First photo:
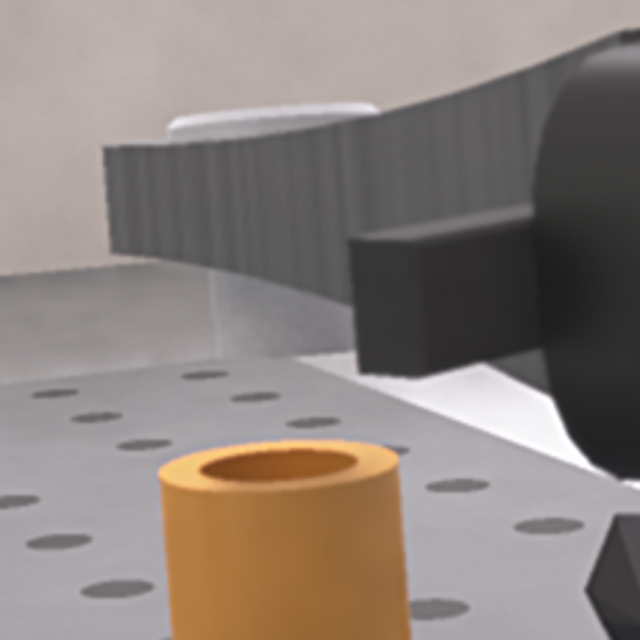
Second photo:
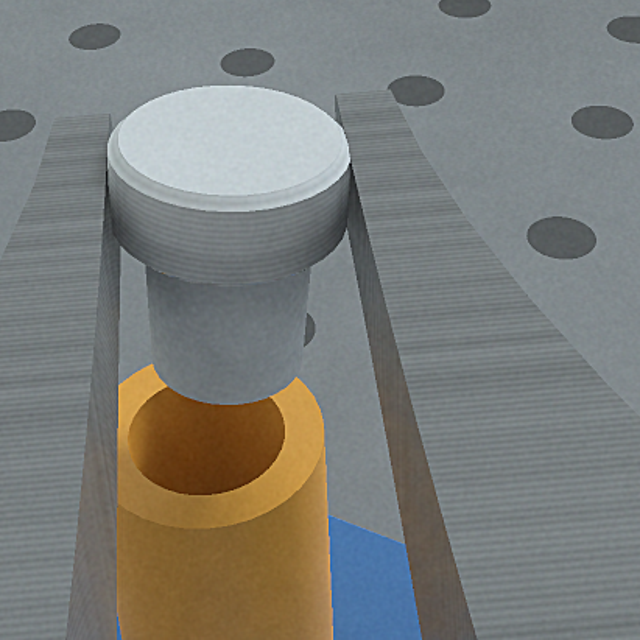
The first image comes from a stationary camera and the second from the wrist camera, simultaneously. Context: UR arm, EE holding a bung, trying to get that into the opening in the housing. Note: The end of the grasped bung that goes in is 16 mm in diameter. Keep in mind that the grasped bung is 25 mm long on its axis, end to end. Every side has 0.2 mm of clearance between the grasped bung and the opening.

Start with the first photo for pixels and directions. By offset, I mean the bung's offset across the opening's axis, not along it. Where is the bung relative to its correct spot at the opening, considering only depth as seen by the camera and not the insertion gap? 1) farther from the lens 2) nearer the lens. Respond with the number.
1
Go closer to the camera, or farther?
Closer.
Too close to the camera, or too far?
Too far.
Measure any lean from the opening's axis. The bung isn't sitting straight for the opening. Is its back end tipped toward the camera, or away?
Away
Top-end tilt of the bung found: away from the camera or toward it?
The top end is tilted 7° away from the camera.
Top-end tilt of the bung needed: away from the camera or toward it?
The top end needs tilting 7° toward the camera.
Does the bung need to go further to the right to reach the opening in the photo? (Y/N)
N
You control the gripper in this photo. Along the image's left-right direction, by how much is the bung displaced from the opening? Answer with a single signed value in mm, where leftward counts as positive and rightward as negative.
-2.2 mm
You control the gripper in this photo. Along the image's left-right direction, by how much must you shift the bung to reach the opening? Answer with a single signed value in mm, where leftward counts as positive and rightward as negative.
+2.2 mm
